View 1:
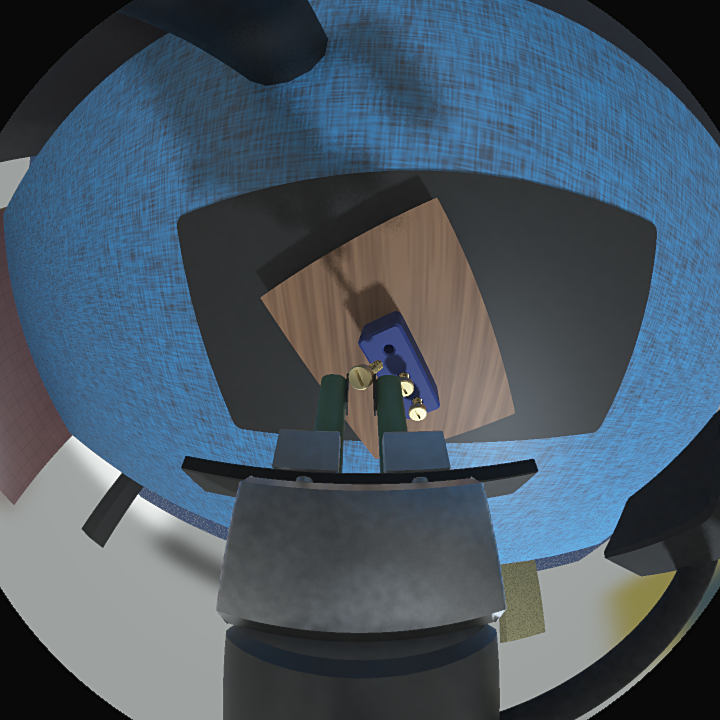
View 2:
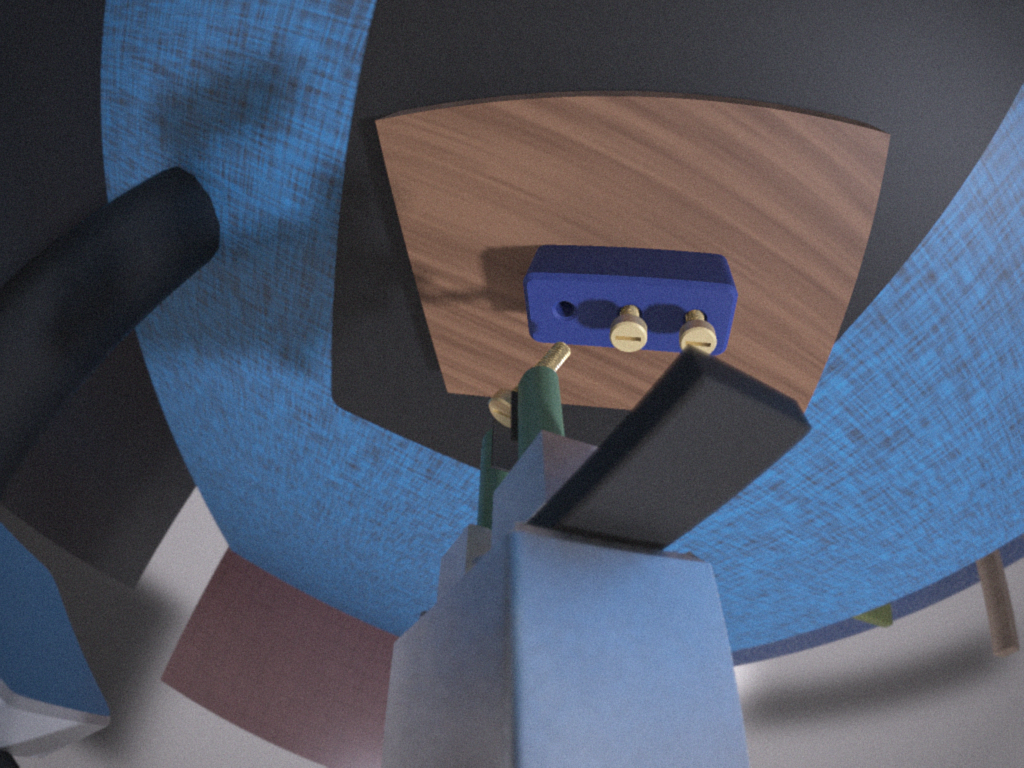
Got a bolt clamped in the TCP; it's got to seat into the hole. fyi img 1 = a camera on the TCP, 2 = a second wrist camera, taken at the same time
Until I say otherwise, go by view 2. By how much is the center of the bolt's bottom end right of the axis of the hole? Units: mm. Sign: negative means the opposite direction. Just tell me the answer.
3

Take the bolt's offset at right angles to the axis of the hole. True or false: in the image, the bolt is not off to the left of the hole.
True

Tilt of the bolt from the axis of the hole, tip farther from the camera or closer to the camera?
closer

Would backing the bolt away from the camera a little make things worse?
Yes

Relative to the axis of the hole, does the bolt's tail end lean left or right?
left

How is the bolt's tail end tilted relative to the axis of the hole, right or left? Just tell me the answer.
left
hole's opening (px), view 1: (388, 349)
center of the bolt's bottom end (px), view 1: (378, 365)
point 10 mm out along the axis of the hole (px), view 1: (387, 358)
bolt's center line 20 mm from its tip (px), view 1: (367, 372)
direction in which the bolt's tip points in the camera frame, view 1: [0.34, -0.17, 0.93]
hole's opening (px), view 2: (564, 310)
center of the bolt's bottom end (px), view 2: (562, 348)
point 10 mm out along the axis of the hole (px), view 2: (559, 328)
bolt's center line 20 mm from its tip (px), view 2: (526, 388)
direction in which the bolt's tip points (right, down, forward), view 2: [0.58, -0.61, 0.54]
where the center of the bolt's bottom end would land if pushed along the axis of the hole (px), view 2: (568, 326)
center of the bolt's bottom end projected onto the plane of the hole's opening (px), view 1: (379, 355)
